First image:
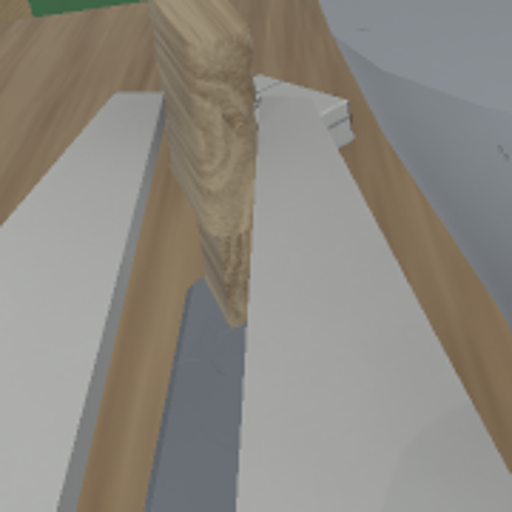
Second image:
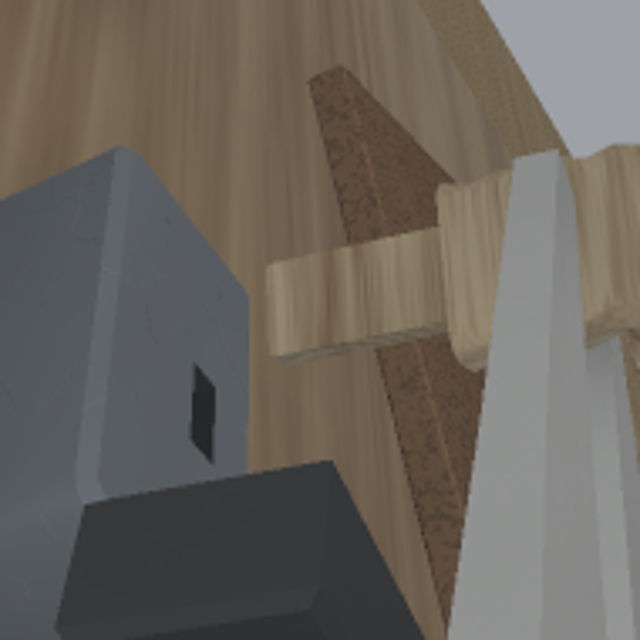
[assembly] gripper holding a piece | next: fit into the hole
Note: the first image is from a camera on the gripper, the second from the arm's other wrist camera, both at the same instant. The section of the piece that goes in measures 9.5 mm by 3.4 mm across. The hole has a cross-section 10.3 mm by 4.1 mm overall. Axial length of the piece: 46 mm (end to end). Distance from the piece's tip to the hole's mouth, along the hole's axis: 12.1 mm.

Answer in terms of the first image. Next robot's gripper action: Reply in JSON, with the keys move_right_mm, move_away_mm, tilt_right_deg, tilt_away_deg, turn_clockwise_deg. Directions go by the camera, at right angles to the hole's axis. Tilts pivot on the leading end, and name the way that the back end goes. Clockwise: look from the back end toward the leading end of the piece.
{"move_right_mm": 6.4, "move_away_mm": -2.6, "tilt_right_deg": -4, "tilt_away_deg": 11, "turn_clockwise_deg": 25}
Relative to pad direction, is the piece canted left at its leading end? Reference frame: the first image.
No
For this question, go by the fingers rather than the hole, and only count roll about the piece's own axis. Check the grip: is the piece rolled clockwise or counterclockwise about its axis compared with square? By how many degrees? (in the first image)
Counterclockwise, 25°
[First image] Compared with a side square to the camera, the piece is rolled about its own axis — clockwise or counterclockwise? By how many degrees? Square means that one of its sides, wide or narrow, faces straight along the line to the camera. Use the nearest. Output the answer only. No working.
Counterclockwise, 17°
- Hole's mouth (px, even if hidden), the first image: x=290, y=379
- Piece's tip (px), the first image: x=228, y=301
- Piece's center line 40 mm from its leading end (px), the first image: x=200, y=50
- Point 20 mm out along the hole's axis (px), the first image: x=268, y=253
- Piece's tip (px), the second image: x=274, y=315
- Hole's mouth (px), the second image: x=203, y=412
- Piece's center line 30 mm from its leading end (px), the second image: x=559, y=254
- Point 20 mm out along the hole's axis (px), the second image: x=376, y=338
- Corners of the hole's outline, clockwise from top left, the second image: x=195, y=363, x=215, y=387, x=212, y=463, x=191, y=439
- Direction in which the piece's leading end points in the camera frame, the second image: [-0.93, 0.24, 0.26]
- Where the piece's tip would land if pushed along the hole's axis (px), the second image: x=169, y=360
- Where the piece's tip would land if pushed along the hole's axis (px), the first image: x=242, y=375
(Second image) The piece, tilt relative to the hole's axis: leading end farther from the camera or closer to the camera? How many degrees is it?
Farther, 4°
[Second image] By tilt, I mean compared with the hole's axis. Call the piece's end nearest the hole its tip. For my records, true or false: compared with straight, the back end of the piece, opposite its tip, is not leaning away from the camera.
True
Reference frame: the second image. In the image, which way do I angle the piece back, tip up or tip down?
Tip down
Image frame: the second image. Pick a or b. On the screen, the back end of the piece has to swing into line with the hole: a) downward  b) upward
b
